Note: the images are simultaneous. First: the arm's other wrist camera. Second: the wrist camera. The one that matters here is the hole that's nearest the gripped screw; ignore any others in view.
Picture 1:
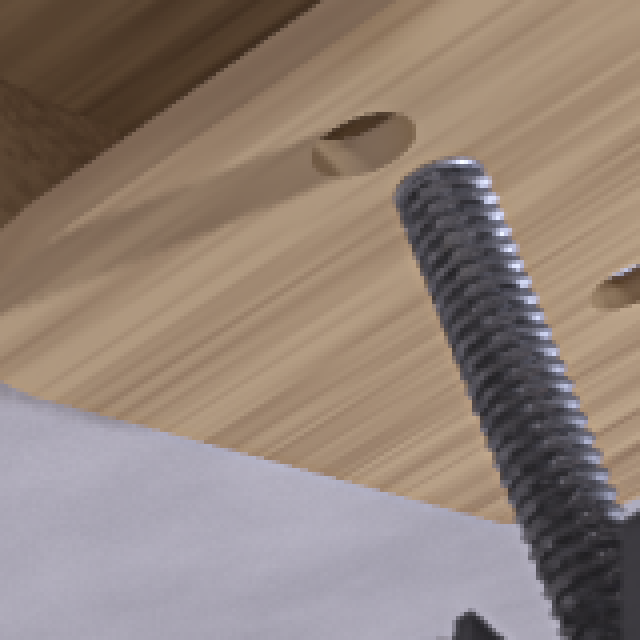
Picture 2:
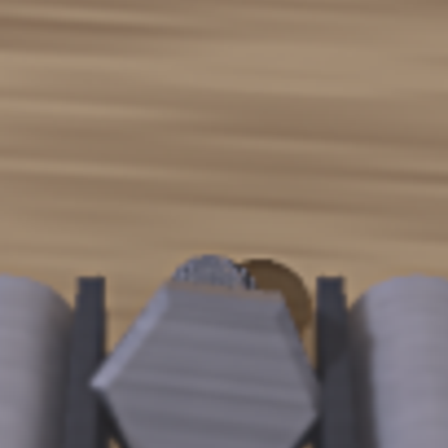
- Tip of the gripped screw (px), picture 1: (438,182)
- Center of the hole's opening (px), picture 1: (364,145)
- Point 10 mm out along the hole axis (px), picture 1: (403,248)
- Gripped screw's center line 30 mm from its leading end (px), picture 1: (569,515)
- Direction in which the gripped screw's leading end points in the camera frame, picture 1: [-0.36, -0.84, 0.40]
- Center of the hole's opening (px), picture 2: (260,310)
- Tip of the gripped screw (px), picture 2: (210,300)
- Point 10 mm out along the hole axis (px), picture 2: (262,325)
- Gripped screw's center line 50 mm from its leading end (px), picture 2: (210,394)
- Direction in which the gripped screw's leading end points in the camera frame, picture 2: [0.00, 0.01, 1.00]
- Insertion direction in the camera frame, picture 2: [0.00, 0.01, 1.00]
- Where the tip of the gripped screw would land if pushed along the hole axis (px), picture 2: (210,293)
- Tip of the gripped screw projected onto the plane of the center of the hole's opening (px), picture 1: (414,122)

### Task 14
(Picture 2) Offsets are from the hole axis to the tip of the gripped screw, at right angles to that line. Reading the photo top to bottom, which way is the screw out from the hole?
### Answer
Toward the top

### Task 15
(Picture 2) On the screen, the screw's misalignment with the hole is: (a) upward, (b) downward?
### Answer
(a) upward

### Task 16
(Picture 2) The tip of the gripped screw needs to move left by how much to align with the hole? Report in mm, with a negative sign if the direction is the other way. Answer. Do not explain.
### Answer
-4.2

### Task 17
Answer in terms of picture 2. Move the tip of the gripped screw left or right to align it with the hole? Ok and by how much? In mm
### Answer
Right, 4.2 mm

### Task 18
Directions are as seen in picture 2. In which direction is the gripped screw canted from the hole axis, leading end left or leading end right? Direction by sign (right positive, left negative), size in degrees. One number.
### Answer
0
